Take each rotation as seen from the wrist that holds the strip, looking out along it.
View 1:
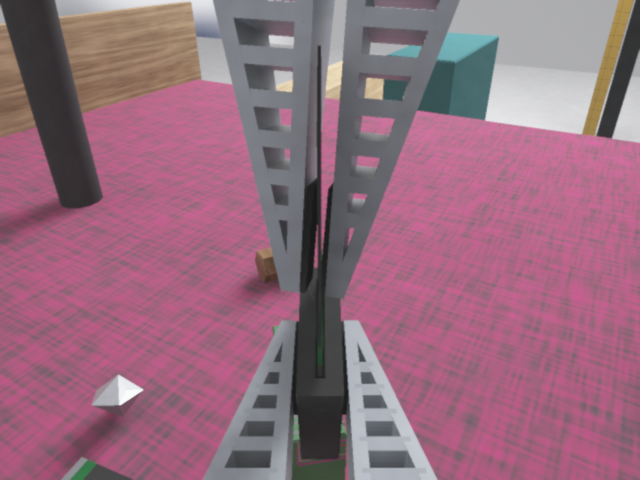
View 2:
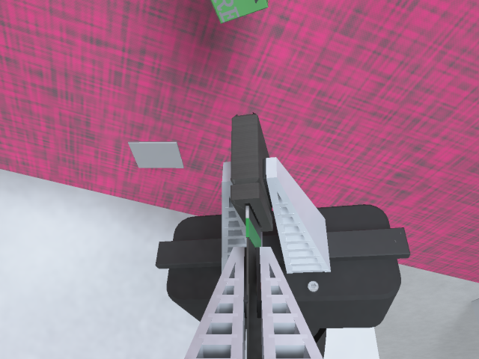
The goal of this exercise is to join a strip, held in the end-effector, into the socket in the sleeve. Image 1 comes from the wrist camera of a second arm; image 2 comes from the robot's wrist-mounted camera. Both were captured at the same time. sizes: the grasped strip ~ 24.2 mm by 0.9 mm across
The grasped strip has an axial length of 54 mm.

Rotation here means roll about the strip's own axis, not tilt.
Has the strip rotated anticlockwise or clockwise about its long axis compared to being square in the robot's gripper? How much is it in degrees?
anticlockwise, 10°
